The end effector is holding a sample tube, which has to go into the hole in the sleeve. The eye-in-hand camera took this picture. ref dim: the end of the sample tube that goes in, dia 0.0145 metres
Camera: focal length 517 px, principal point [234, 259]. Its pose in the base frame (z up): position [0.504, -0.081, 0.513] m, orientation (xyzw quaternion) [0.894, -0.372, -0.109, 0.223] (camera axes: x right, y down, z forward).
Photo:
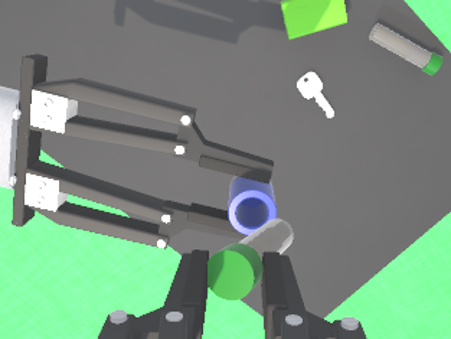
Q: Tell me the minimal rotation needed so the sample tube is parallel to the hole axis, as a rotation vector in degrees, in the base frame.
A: [20, 5, -1]
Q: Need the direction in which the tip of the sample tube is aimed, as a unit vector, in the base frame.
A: [0.05, -0.36, -0.93]
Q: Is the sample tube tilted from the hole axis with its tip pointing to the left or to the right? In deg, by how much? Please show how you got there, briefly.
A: Tip at [278, 234]
50 mm back along its center line: [245, 262]
If it were straight, that would be at [286, 286]
The difference has a component of 38.7 px to the left
At about 2.74 px/mm, that's 38.7 / 2.74 = 14.1 mm
Its tail end leans asin(14.1 / 50) = 16° that way, so its tip points to the right
So: 16 degrees right
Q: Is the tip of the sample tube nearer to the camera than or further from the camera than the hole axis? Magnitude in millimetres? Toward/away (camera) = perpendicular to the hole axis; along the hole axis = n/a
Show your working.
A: Tip at [278, 234], hole at [252, 213]
Gap along the axis ≈ 24.2 mm
Pushed straight in, it lands at [275, 215]
Its miss has a component of 4.3 px further from the camera
Scale that way ≈ 1.9 px/mm
Offset = 4.3 / 1.9 = 2.3 mm
So: 2.3 mm further
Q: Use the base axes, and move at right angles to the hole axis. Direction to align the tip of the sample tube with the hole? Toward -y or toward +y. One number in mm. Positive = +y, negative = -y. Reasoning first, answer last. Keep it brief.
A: Move to the right ≈ -11.2 mm, along [0.78, -0.62, -0.02]
Move further from the camera ≈ -2.3 mm, along [-0.62, -0.78, 0.05]
y: -11.2 × -0.62 + -2.3 × -0.78 = 8.7 mm
So: 8.7
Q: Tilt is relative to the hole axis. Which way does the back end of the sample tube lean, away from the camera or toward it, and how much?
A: Toward the camera, 12 degrees.
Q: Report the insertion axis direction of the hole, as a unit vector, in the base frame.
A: [-0.05, -0.03, -1.00]
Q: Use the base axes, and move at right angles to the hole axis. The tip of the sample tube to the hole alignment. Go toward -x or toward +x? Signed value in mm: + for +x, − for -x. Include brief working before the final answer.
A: Move to the right ≈ -11.2 mm, along [0.78, -0.62, -0.02]
Move further from the camera ≈ -2.3 mm, along [-0.62, -0.78, 0.05]
x: -11.2 × 0.78 + -2.3 × -0.62 = -7.3 mm
So: -7.3
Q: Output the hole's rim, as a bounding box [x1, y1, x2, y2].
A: [236, 198, 268, 227]
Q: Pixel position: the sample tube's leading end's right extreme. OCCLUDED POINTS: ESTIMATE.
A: [292, 233]
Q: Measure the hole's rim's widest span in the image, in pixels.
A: 32
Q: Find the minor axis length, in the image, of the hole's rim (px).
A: 30
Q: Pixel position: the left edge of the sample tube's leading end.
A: [264, 234]
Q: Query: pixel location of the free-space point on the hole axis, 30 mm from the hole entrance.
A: [253, 237]
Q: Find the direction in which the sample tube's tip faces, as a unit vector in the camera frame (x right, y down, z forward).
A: [0.32, -0.25, 0.91]
